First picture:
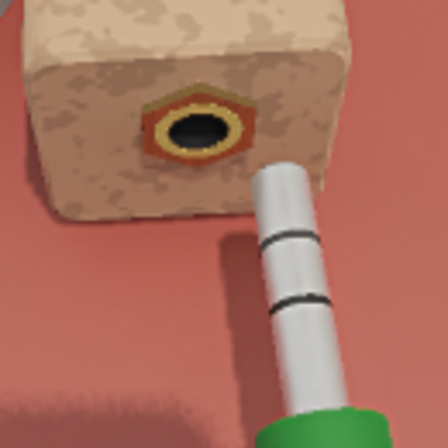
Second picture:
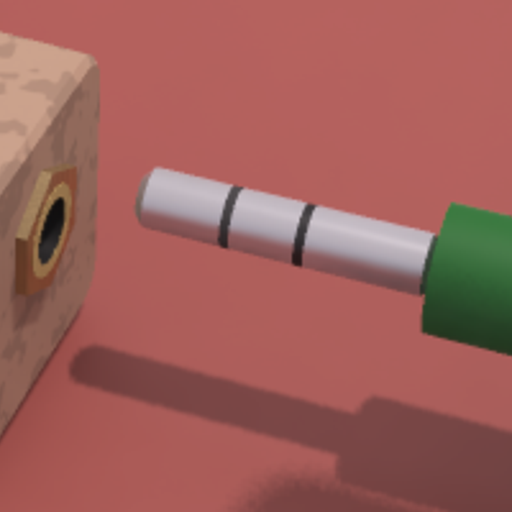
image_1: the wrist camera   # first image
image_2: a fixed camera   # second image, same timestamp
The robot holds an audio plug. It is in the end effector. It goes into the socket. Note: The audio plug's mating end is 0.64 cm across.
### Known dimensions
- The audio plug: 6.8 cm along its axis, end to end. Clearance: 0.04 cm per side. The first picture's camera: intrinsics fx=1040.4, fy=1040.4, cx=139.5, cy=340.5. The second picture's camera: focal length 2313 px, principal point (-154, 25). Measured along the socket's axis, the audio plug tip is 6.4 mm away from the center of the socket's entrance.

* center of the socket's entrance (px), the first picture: (198, 131)
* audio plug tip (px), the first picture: (277, 172)
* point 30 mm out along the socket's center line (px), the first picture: (217, 378)
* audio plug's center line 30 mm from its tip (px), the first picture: (321, 431)
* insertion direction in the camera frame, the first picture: [-0.04, -0.91, 0.41]
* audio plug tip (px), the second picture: (141, 195)
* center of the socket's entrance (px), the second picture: (51, 230)
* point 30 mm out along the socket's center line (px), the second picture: (343, 314)
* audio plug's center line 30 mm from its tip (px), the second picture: (437, 267)
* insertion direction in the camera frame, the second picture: [-0.89, -0.23, 0.39]
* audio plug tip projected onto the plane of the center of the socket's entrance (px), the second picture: (83, 179)
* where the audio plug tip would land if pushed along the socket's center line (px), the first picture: (272, 124)

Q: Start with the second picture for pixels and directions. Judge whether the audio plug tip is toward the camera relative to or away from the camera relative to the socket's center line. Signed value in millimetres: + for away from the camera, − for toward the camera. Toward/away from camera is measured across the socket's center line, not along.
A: 6

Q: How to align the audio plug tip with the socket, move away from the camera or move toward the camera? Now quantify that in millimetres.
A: toward, 6 mm

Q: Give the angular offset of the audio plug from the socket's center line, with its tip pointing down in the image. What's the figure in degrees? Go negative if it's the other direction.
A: 2

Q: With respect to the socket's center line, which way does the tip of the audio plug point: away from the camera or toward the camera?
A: toward

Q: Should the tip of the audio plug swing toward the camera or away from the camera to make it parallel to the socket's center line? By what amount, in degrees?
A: away, 2°

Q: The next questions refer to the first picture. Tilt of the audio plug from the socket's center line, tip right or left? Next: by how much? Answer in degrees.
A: left, 3°
